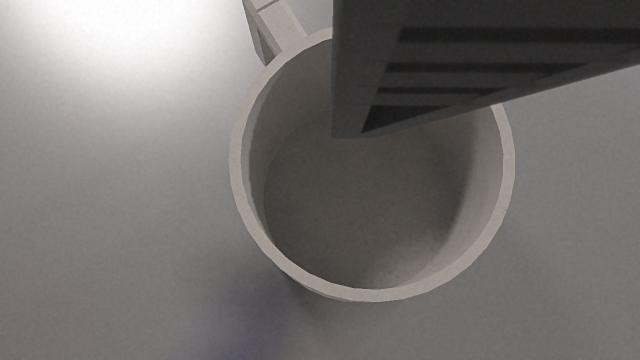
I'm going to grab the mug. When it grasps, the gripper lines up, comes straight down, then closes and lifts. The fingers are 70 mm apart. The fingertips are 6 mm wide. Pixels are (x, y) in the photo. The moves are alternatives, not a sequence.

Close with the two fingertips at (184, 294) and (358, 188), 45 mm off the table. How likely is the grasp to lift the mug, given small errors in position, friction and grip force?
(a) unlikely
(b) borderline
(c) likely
c

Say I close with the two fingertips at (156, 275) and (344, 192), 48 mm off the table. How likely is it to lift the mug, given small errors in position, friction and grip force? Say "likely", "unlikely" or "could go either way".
likely
